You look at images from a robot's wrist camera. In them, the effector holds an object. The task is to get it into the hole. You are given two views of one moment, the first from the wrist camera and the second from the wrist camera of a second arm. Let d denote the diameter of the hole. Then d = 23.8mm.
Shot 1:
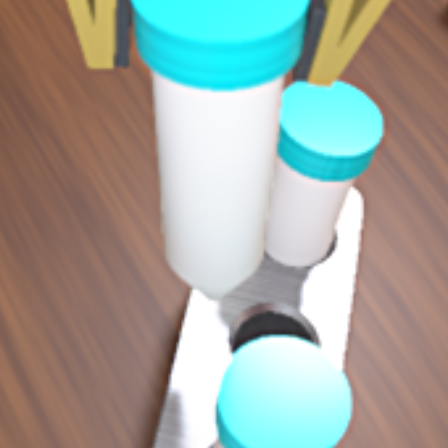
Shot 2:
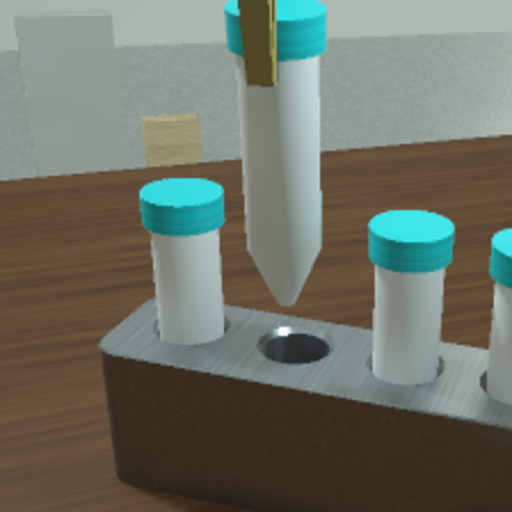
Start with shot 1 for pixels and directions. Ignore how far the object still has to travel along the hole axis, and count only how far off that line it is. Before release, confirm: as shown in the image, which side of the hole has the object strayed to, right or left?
Left
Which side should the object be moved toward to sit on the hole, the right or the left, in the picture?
right
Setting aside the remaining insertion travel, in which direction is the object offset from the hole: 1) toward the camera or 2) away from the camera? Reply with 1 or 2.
1
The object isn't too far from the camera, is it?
No, it isn't.
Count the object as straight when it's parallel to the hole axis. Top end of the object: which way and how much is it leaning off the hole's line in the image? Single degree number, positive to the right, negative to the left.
-4°
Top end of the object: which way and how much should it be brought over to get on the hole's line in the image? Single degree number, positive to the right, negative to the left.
4°
